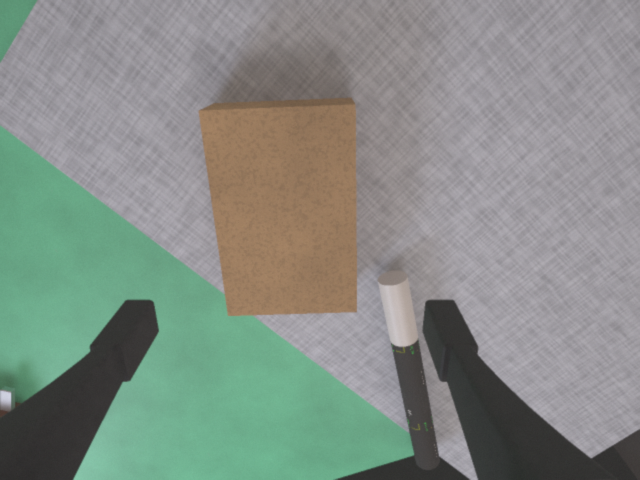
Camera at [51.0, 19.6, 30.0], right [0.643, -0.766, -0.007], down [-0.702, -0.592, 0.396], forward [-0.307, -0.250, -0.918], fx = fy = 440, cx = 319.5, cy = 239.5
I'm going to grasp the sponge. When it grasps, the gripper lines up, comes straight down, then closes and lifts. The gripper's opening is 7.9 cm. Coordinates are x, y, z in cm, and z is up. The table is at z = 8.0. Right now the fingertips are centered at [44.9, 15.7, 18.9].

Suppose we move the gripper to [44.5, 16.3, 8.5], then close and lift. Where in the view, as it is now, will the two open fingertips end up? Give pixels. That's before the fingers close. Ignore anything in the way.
[213, 201] and [367, 201]

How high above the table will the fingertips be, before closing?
0.5 cm

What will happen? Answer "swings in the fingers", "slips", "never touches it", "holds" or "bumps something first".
holds

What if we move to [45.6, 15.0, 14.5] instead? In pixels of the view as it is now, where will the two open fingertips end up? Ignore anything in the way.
[221, 251] and [426, 251]

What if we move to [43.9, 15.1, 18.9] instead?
[156, 346] and [414, 346]
